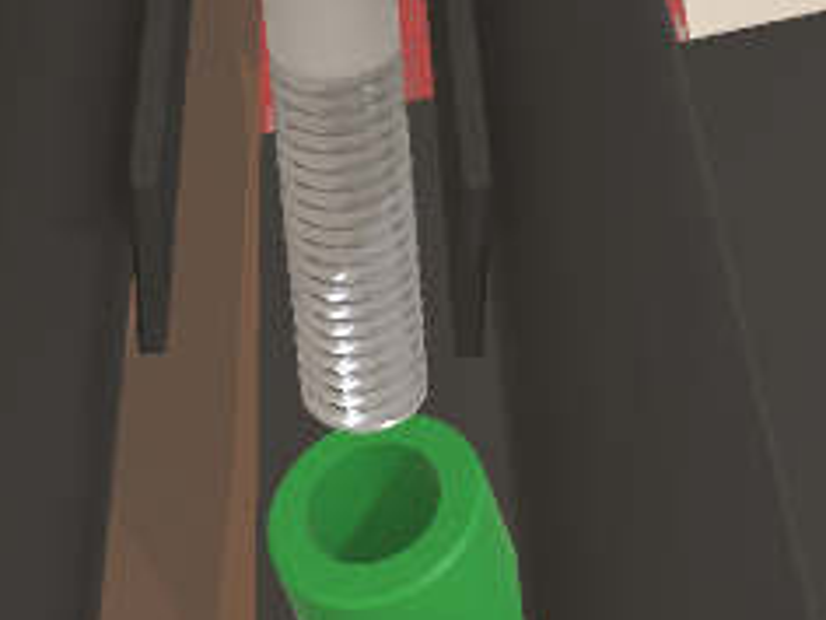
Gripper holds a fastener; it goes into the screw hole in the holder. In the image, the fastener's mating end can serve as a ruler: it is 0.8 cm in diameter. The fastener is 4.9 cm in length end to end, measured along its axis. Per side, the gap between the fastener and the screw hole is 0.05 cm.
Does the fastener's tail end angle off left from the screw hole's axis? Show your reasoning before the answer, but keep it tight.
Tip at [364, 389]
20 mm back along its center line: [339, 110]
If it were straight, that would be at [261, 140]
The difference has a component of 84.3 px right
At about 17.11 px/mm, that's 84.3 / 17.11 = 4.9 mm
Its tail end leans asin(4.9 / 20) = 14° that way, so its tip points left
Answer: No
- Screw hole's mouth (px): [372, 502]
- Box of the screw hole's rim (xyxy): [306, 443, 441, 564]
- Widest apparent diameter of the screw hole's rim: 144 px
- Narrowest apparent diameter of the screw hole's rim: 111 px
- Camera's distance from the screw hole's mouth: 14.5 cm
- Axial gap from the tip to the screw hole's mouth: 8.9 mm
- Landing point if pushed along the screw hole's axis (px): [407, 492]
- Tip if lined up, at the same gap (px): [329, 399]
